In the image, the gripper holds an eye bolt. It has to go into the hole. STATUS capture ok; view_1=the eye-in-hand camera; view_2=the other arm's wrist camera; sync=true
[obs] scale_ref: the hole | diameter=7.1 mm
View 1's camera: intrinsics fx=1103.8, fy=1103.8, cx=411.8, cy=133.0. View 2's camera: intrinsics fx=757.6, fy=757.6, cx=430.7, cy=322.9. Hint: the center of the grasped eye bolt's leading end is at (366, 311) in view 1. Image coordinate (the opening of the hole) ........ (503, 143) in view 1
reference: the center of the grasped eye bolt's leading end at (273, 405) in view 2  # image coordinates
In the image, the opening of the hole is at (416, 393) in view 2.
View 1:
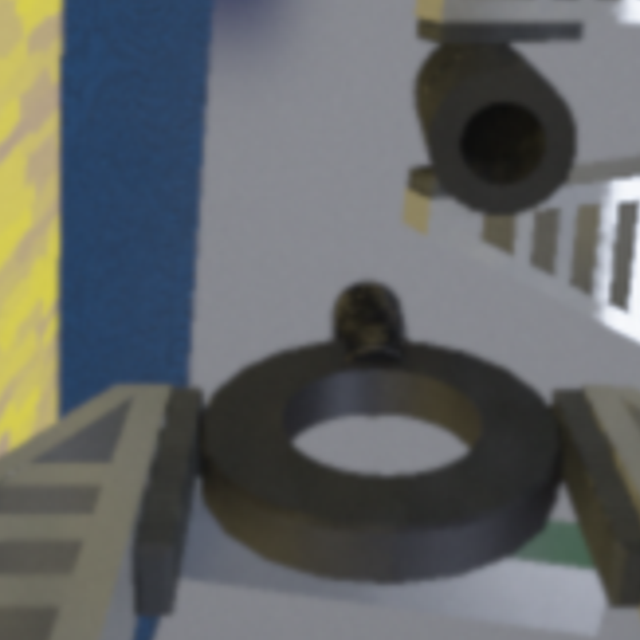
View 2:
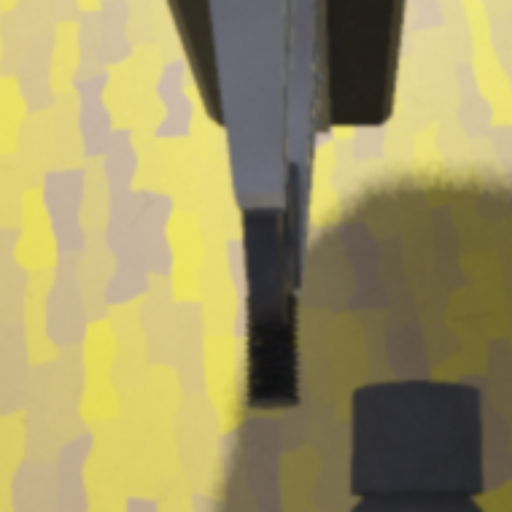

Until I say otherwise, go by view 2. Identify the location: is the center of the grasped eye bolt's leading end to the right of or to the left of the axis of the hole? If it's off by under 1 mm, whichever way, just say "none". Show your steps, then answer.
Leading end at (273, 405), hole at (416, 393)
Gap along the axis ≈ 0.5 mm
Pushed straight in, it lands at (273, 409)
Its miss has a component of 142.8 px to the left
Scale that way ≈ 9.84 px/mm
Offset = 142.8 / 9.84 = 14.5 mm
Final answer: left
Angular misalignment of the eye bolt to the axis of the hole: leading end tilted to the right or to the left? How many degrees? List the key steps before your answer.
Leading end at (273, 405)
20 mm back along its center line: (271, 231)
If it were straight, that would be at (282, 233)
The difference has a component of 10.5 px to the left
At about 8.86 px/mm, that's 10.5 / 8.86 = 1.2 mm
Its tail end leans asin(1.2 / 20) = 3° that way, so its leading end points to the right
Final answer: 3 deg right
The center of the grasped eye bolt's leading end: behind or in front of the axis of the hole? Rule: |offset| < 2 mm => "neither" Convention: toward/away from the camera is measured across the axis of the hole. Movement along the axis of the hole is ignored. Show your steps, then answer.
View 2: leading end at (273, 405), hole at (416, 393)
View 1: leading end at (366, 311), hole at (503, 143)
Let g be the gap along the axis, d the offset away from view 2's camera, and s the offset to the right in view 2
s ≈ -14.5 mm
In view 2 it looks -1.3 mm out along the axis: 0.98 g - 0.18 d - 0.02 s = -1.3
In view 1 it looks -16.8 mm across the axis (right is positive): -0.85 d + 0.53 s = -16.8
Solving: g = 0.3 mm, d = 10.7 mm
Final answer: behind
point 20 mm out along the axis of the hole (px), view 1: (544, 214)
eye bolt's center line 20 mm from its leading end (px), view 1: (380, 441)
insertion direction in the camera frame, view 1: [-0.05, -0.22, 0.97]
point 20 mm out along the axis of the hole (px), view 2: (416, 203)
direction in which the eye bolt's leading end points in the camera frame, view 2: [0.06, 0.97, -0.23]
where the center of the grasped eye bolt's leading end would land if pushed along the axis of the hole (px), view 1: (366, 309)
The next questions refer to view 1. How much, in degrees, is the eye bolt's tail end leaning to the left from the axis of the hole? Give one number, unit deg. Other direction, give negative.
-1
